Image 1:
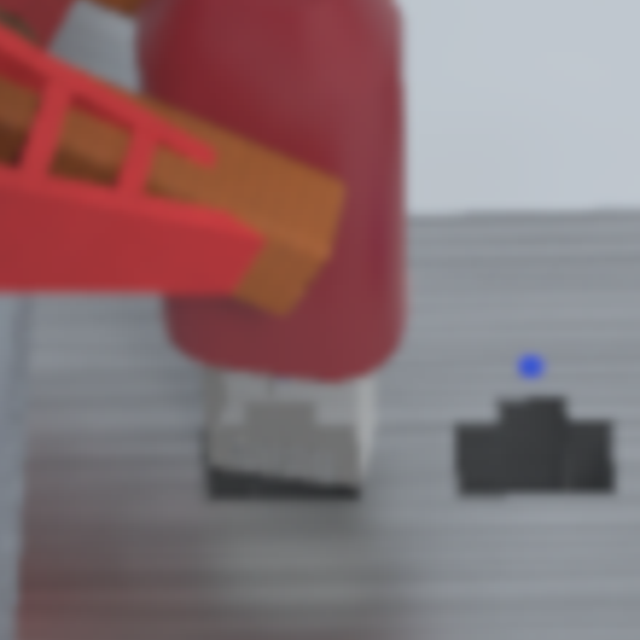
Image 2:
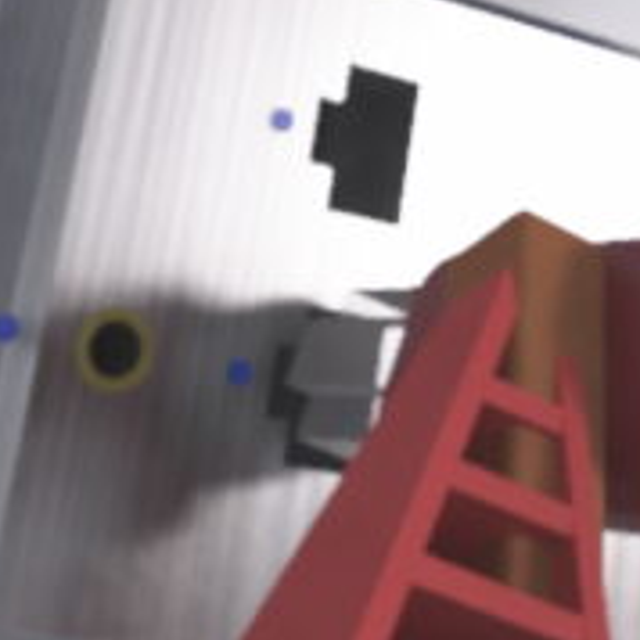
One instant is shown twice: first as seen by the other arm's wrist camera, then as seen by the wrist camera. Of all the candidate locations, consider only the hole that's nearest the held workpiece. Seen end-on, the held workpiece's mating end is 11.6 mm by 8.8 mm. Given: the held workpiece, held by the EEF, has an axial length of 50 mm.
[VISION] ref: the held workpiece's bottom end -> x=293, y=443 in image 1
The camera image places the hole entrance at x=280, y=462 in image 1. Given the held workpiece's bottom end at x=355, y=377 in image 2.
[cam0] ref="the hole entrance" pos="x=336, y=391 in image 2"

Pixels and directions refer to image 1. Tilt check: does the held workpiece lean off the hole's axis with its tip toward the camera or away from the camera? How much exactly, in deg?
toward, 1°
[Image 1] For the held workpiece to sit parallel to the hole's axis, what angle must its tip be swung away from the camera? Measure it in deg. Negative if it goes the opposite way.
1
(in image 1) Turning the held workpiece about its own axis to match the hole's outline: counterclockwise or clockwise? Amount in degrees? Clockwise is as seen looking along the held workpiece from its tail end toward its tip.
counterclockwise, 11°
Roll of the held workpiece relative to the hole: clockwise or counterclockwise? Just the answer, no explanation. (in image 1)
clockwise
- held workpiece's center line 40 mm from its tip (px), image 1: x=271, y=76
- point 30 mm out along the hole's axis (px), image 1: x=263, y=205
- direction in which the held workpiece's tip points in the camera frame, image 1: [0.04, 0.61, 0.79]
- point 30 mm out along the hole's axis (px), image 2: x=566, y=398
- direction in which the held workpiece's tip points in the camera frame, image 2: [-0.53, 0.20, 0.82]
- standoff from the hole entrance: 2 mm
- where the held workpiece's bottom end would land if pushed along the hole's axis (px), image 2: x=339, y=377
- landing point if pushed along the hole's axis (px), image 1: x=294, y=463
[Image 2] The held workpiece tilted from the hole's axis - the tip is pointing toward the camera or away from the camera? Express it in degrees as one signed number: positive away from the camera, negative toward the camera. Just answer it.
1
